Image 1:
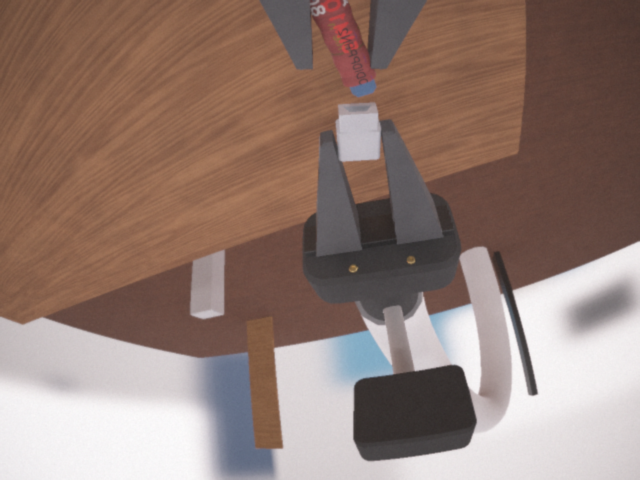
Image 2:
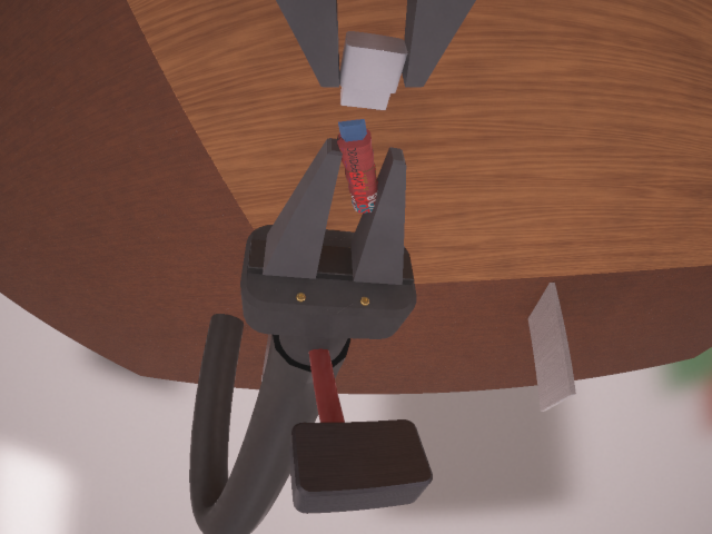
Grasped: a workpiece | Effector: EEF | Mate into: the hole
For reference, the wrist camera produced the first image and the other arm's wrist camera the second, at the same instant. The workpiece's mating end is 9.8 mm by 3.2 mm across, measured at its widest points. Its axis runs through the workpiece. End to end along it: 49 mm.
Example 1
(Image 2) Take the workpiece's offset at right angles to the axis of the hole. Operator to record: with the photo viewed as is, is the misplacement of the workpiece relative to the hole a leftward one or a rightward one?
Leftward
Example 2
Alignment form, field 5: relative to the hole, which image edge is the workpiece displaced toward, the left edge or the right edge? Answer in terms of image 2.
Left edge
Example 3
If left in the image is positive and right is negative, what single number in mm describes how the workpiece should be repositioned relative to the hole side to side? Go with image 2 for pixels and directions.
-2 mm
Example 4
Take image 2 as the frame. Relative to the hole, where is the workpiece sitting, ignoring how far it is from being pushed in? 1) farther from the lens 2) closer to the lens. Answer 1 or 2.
2
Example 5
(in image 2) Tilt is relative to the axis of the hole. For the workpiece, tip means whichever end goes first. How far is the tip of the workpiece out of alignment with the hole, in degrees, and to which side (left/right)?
17 degrees, left
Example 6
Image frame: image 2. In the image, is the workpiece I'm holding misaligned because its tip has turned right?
No
